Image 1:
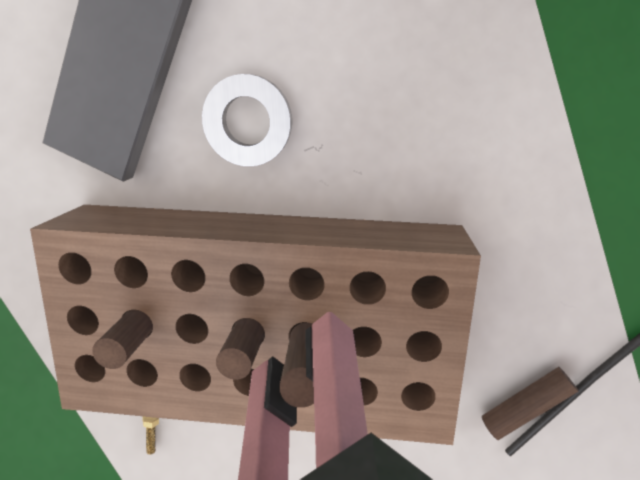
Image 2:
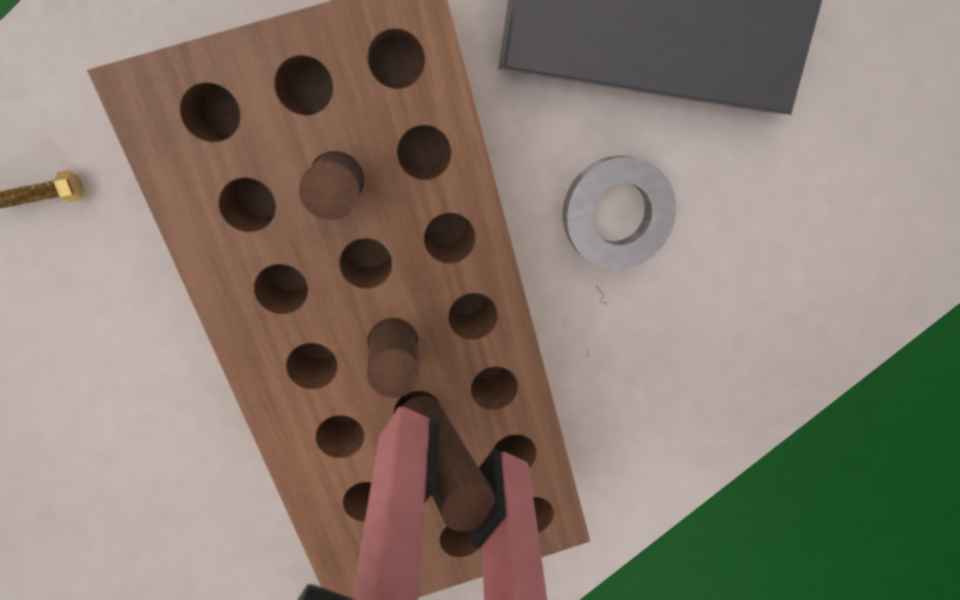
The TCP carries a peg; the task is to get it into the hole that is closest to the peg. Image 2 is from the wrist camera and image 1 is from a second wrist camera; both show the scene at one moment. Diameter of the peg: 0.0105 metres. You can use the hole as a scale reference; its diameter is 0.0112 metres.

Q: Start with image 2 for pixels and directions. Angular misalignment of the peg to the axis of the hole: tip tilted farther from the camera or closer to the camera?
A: closer

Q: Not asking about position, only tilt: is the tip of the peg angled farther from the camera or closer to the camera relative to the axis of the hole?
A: closer

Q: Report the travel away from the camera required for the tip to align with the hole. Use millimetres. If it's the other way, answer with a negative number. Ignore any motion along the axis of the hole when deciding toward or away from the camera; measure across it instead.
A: -0.3
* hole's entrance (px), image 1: [305, 337]
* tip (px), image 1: [306, 338]
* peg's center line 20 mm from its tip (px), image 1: [303, 363]
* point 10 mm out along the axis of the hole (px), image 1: [301, 354]
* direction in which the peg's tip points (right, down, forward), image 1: [0.01, -0.14, 0.99]
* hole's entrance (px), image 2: [417, 412]
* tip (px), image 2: [420, 416]
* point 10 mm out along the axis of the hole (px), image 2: [419, 433]
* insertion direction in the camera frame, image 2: [-0.14, -0.30, 0.94]
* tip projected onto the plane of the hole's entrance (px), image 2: [420, 413]
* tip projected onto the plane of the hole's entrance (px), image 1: [306, 336]
